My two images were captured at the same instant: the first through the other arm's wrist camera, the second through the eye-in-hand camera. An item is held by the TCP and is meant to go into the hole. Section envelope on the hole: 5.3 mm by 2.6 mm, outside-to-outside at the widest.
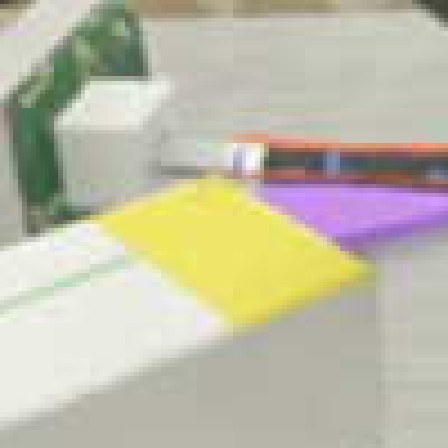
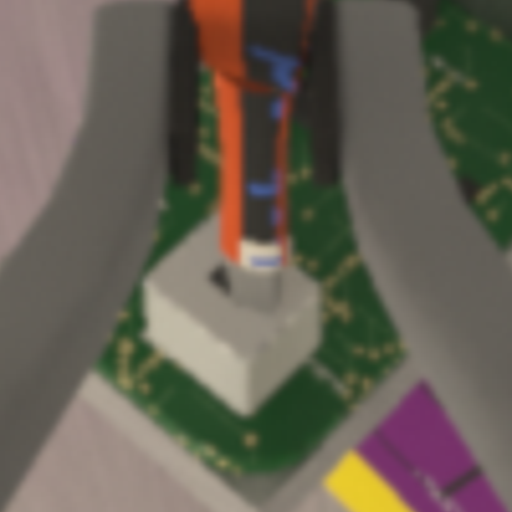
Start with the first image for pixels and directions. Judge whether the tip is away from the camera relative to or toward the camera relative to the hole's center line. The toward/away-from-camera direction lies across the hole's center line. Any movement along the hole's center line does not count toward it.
toward
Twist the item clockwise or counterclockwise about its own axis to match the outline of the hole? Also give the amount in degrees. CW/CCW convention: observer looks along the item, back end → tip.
Unclear from this view: probably between 43° clockwise and 13° clockwise. I'd look again from closer, or from another side.
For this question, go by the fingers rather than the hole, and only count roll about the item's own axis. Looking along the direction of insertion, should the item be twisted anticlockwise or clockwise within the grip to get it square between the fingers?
anticlockwise
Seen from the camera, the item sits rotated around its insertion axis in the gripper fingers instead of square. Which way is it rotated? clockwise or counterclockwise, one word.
clockwise
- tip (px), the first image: (156, 157)
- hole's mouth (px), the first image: (163, 146)
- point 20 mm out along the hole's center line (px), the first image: (303, 151)
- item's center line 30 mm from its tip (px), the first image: (372, 165)
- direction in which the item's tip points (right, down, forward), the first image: [-0.96, -0.10, 0.27]
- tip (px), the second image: (255, 300)
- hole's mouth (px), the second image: (232, 284)
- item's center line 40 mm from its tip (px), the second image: (254, 82)
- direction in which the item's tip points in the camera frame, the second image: [0.00, 0.62, 0.79]
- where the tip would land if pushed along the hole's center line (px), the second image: (255, 301)
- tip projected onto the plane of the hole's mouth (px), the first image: (155, 157)
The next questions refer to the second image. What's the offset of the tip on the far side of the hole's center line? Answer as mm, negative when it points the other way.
-2.2
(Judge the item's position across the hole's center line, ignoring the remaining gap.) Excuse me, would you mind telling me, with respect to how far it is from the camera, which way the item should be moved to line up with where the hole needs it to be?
Farther from the camera
